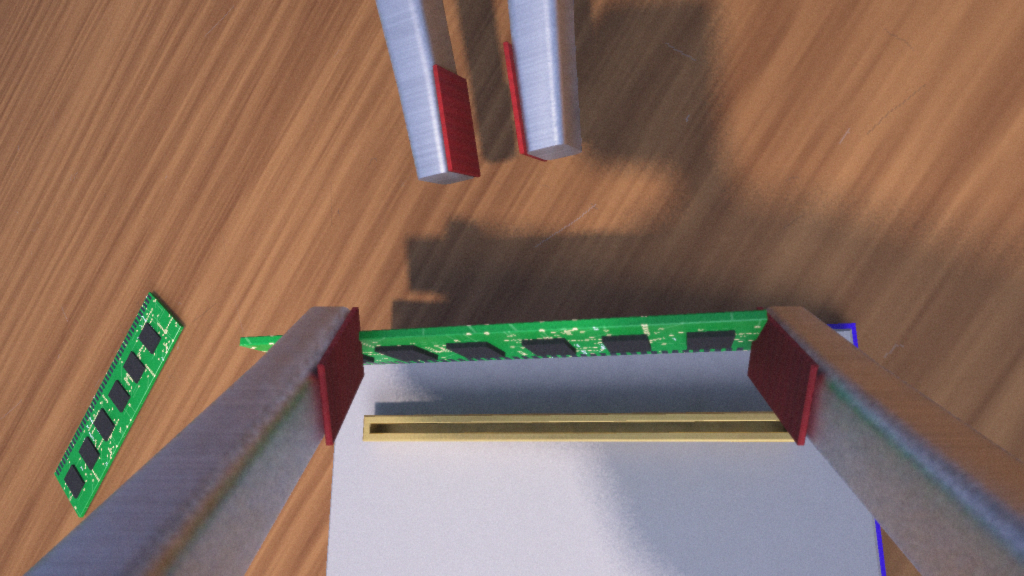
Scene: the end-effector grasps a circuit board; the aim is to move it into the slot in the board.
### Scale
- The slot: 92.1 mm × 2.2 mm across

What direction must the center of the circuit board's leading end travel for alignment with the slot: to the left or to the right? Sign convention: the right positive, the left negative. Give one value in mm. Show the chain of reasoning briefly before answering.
Leading end at (519,355), slot at (563,427)
Gap along the axis ≈ 11.6 mm
Pushed straight in, it lands at (531,362)
Its miss has a component of 31.3 px to the left
Scale that way ≈ 4.41 px/mm
Offset = 31.3 / 4.41 = 7.1 mm
=> 7.1
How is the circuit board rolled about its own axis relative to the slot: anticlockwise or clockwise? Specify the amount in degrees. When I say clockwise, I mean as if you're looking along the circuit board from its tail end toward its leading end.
0 degrees
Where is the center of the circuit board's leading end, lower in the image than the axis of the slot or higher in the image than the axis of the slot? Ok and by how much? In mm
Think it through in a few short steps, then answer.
Leading end at (519,355), slot at (563,427)
Gap along the axis ≈ 11.6 mm
Pushed straight in, it lands at (531,362)
Its miss has a component of 65.6 px toward the top of the picture
Scale that way ≈ 4.52 px/mm
Offset = 65.6 / 4.52 = 14.5 mm
=> 14.5 mm higher
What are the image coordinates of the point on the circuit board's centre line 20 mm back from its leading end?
(493,339)
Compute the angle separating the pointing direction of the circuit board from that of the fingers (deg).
37
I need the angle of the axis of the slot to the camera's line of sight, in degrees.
9
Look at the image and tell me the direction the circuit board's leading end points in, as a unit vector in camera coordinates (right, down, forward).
[0.25, 0.24, 0.94]
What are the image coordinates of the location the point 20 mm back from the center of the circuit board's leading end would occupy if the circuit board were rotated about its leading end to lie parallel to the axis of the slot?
(495,340)
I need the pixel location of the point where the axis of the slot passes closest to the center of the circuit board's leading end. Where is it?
(554,425)
